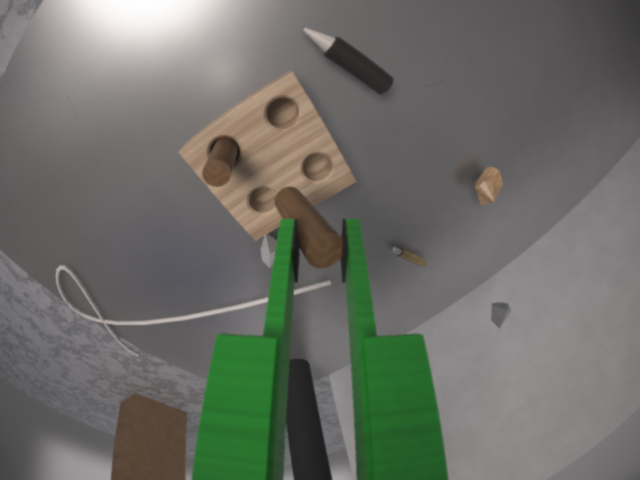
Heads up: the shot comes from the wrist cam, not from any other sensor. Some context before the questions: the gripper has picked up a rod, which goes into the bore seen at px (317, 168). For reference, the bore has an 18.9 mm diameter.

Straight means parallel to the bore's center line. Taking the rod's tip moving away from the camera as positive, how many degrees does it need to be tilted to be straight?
-3°

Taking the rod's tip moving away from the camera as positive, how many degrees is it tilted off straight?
3°

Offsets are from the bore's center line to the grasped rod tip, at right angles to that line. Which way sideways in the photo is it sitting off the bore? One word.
left

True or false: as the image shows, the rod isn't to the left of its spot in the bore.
False

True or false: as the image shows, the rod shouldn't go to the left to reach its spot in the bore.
True

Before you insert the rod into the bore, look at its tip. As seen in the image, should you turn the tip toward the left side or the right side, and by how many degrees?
The right side, 11 degrees

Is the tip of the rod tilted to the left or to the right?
The tip is tilted to the left.

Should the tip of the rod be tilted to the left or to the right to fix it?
The tip should be tilted to the right.
